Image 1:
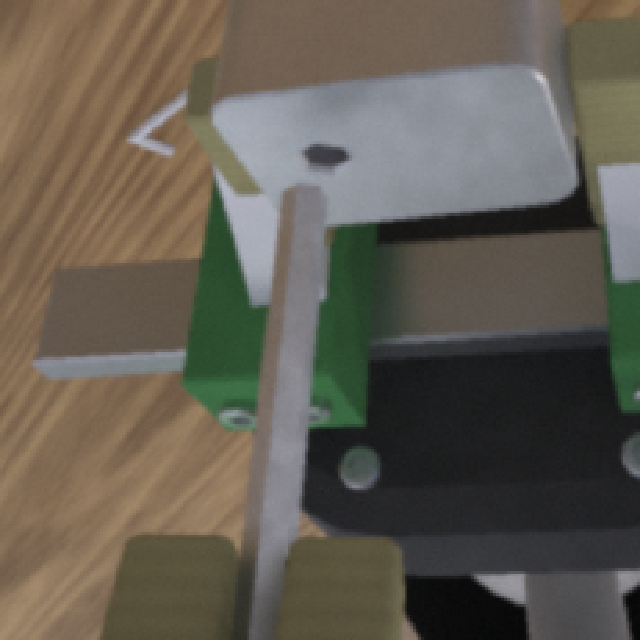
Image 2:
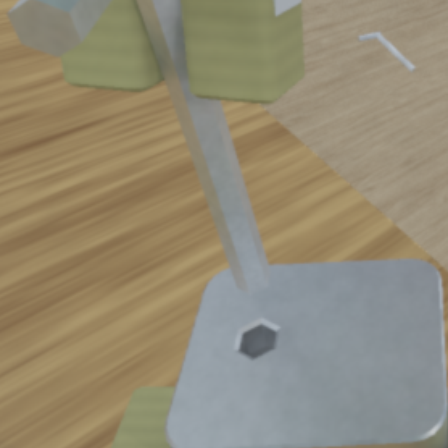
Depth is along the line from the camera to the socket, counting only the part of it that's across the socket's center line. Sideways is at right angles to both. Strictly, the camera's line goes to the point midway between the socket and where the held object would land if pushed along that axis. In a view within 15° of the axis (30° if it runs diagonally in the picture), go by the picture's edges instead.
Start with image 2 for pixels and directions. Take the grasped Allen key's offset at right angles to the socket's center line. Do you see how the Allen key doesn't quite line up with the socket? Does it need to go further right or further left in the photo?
It needs to go further left.

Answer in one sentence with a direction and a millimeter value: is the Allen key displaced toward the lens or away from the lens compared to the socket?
It is displaced 3.5 mm away from the lens.

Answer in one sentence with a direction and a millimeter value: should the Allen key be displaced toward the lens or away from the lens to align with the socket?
It should be displaced 3.5 mm toward the lens.

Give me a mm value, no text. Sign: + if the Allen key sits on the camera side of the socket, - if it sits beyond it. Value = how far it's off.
-3.5

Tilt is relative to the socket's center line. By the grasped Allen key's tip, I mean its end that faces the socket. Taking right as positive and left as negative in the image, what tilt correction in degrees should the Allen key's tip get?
-2°
